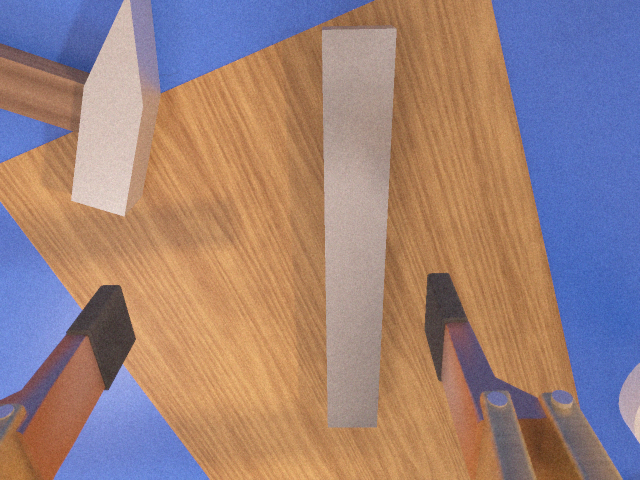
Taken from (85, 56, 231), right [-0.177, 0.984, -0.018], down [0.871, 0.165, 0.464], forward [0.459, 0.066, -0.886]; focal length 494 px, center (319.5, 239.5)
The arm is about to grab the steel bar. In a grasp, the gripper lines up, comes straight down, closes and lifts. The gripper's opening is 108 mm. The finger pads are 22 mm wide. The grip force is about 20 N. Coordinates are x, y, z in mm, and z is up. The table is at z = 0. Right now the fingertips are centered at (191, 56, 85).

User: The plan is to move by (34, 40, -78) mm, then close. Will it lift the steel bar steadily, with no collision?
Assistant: Yes

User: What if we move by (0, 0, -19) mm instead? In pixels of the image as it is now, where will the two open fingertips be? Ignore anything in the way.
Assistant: (146, 285) and (417, 275)

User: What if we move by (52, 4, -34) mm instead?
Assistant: (163, 360) and (390, 353)

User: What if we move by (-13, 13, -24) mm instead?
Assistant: (183, 255) and (456, 245)

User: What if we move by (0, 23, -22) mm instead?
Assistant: (206, 289) and (472, 279)

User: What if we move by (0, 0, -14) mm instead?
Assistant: (142, 291) and (419, 281)

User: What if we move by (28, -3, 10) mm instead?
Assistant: (112, 387) and (401, 379)
